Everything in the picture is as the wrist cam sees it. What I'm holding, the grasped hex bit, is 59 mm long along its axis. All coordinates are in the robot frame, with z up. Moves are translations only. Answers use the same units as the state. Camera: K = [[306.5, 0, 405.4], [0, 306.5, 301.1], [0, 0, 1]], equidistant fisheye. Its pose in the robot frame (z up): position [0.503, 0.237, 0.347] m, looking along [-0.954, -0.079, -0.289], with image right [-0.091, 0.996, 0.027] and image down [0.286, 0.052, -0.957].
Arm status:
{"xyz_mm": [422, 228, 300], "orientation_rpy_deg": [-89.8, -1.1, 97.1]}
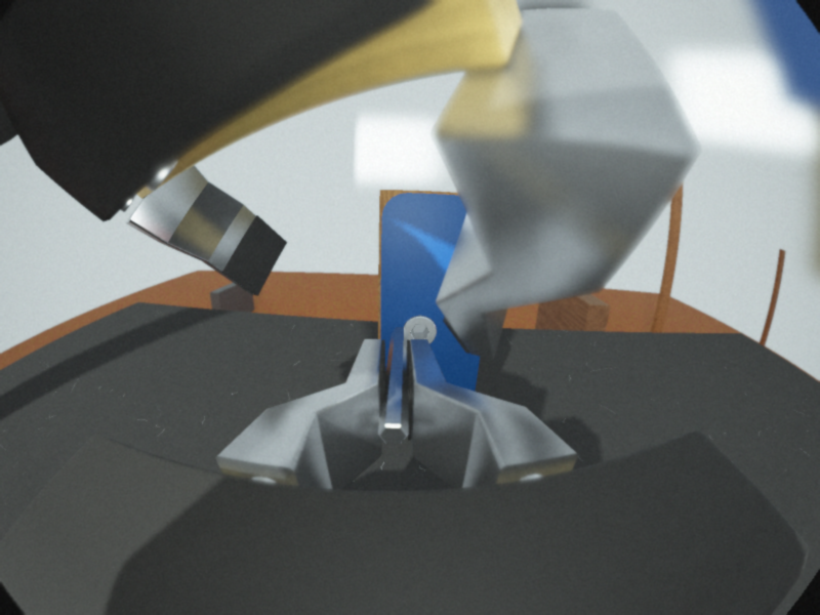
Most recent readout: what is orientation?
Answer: [-89.8, -1.1, 97.1]
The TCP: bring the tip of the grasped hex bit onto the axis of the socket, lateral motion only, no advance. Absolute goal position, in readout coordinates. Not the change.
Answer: [421, 236, 300]
